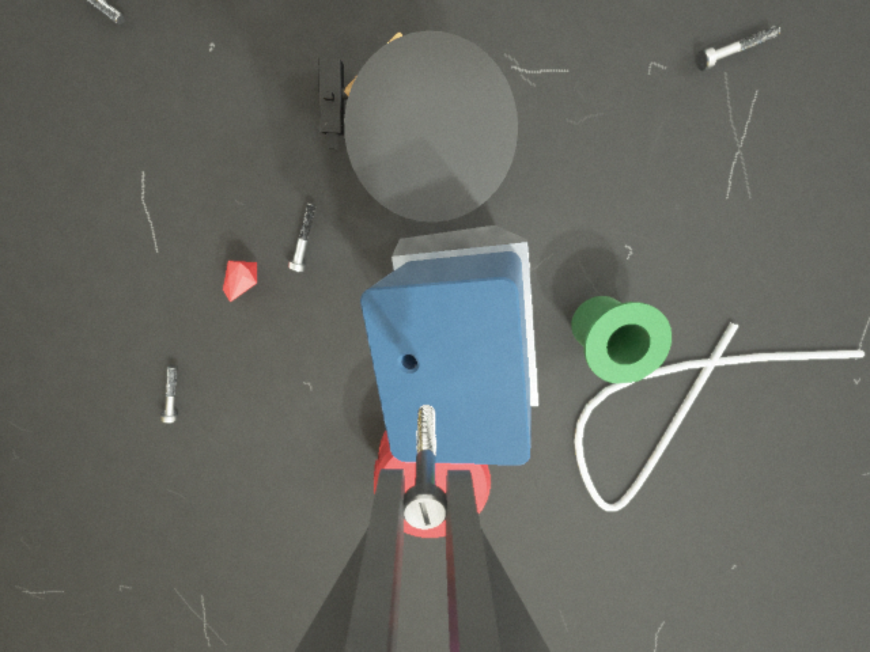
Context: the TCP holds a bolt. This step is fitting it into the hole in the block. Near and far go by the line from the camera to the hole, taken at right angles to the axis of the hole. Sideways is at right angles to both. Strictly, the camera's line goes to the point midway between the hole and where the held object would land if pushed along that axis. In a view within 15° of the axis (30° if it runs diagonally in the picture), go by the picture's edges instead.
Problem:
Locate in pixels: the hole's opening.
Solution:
[408, 363]

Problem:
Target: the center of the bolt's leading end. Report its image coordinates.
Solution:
[426, 411]

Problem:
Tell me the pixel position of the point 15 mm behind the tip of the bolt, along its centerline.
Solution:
[425, 455]

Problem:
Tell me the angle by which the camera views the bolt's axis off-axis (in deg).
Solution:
34

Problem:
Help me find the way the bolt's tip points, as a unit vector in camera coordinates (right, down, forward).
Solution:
[-0.01, -0.38, 0.92]

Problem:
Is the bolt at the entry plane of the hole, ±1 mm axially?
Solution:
No

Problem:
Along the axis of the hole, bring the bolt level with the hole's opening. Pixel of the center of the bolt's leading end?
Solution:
[437, 386]

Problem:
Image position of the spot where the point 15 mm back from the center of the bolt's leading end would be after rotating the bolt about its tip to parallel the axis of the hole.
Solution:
[408, 451]

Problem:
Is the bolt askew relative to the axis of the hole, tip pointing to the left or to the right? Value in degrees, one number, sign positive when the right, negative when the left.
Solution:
-13

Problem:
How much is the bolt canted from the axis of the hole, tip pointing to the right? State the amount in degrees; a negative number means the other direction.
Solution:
-13

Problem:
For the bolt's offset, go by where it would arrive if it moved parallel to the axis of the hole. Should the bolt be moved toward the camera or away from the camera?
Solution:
toward the camera

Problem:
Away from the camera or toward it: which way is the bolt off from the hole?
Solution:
away

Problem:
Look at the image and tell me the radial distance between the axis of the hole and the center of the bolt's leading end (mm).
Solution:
9.7
